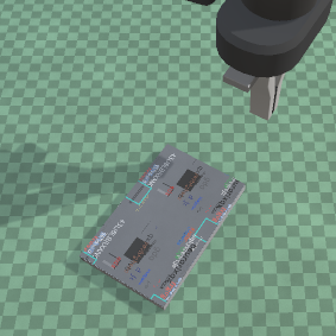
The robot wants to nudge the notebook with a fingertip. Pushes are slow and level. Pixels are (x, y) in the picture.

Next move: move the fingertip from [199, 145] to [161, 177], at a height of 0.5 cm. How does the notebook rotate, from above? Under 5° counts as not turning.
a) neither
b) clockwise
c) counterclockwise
c
